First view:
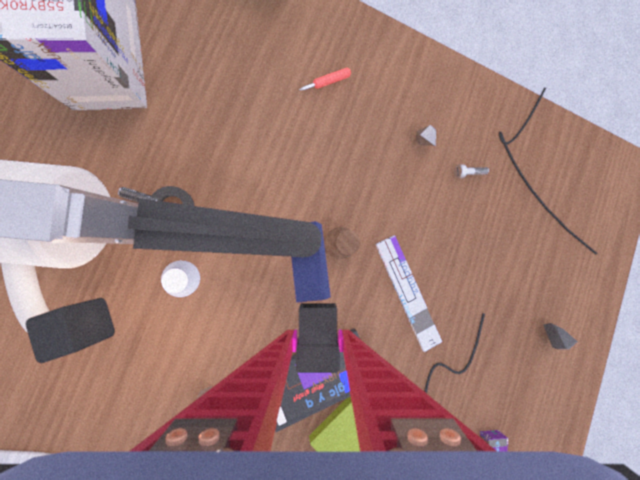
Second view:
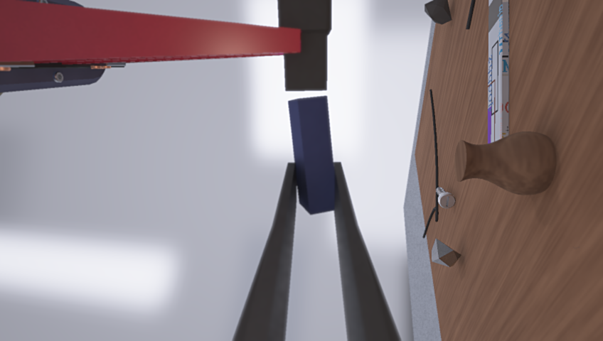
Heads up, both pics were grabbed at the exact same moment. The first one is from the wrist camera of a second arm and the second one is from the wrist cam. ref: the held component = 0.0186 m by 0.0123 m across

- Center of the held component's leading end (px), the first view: (313, 300)
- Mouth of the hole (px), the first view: (318, 305)
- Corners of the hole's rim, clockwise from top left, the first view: (302, 303), (333, 303), (334, 307), (301, 307)
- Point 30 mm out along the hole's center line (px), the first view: (318, 256)
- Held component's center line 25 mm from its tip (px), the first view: (309, 259)
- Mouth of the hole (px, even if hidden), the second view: (306, 89)
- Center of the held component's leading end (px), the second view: (306, 97)
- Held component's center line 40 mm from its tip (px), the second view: (315, 190)
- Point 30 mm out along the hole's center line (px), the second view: (307, 158)
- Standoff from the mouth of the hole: 3.3 mm
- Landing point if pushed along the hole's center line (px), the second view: (306, 89)
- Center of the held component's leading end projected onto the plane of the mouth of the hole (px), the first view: (313, 305)
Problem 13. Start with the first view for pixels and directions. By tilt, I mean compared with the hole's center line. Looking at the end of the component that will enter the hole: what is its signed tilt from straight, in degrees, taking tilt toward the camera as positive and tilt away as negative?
5°
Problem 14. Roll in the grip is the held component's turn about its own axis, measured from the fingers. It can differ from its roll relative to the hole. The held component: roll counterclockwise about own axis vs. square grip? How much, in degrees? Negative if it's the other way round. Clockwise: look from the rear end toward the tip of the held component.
-17
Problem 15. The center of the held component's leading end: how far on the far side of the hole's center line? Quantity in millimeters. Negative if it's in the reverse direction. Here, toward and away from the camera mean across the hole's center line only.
-0.1
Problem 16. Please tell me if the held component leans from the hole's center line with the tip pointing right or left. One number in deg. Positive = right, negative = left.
7
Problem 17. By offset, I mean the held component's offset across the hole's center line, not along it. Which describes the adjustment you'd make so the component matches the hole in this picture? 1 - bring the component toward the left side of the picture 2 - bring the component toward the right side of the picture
2
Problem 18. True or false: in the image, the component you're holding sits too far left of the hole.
True
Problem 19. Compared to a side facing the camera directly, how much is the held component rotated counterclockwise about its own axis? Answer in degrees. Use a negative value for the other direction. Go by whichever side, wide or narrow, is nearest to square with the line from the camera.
-19
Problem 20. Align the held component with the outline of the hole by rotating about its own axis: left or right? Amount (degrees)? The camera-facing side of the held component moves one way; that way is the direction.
Right, 17°
